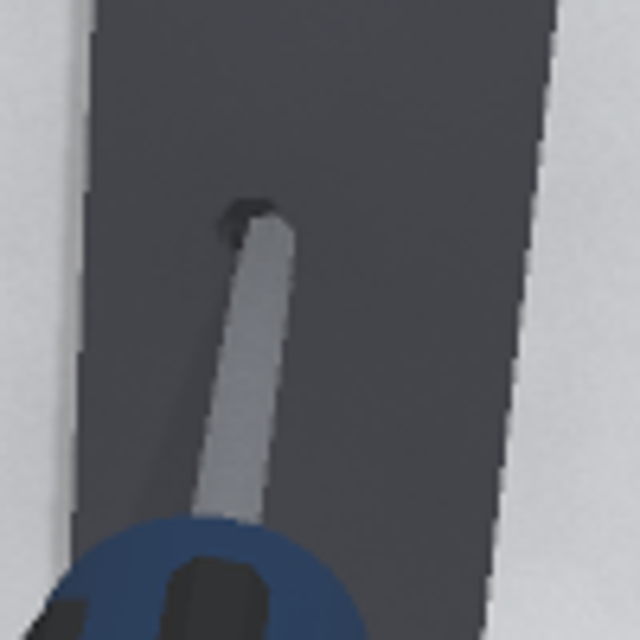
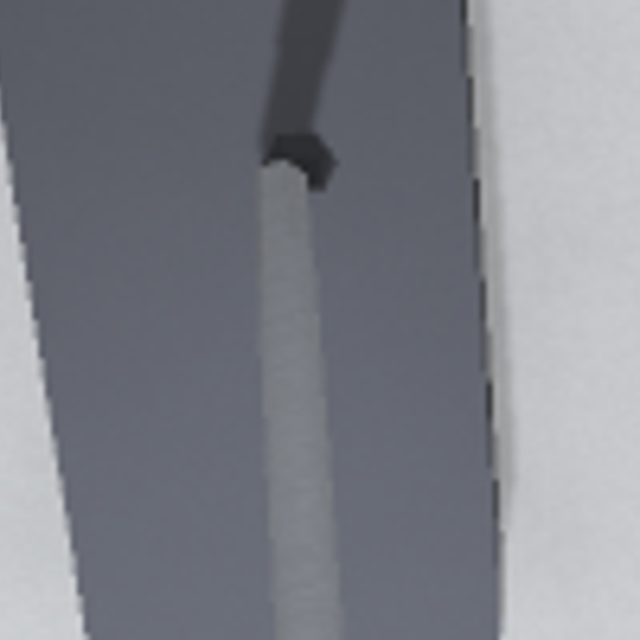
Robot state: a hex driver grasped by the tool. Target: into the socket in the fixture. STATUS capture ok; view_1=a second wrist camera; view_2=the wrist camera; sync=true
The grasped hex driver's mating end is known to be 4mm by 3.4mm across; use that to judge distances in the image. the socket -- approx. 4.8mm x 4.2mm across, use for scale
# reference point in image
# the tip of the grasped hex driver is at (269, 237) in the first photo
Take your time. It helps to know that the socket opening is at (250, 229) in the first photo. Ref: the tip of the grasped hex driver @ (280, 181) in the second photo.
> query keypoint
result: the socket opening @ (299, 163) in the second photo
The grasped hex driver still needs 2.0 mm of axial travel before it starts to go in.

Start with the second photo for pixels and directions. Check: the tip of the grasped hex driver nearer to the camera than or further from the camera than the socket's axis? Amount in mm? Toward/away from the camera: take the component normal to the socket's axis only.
further, 1 mm
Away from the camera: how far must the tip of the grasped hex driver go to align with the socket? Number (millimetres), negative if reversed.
-1
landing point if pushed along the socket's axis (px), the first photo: (268, 226)
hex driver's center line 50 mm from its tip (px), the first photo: (225, 522)
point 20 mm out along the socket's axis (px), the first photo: (258, 345)
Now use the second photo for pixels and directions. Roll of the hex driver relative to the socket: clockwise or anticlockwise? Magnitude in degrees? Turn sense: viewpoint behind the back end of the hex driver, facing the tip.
Hard to tell from this view: somewhere between 1 degree clockwise and 29 degrees anticlockwise. I'd look again from closer, or from another side.
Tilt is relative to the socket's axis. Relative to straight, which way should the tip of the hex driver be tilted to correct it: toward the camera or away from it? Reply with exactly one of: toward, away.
away
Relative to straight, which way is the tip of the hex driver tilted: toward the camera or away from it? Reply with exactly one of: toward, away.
toward
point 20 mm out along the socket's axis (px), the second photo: (282, 311)
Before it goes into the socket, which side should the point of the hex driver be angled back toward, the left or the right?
It should be angled back toward the right.
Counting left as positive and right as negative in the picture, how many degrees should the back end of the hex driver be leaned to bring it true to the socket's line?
6°
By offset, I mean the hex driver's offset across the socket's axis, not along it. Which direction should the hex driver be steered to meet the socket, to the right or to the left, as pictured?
It should be steered to the right.
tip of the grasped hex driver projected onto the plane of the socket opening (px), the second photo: (281, 167)
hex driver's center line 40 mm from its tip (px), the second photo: (302, 535)
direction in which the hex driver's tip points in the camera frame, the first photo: [0.06, -0.45, 0.89]
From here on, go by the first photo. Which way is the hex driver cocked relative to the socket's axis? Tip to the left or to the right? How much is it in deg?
right, 5 degrees
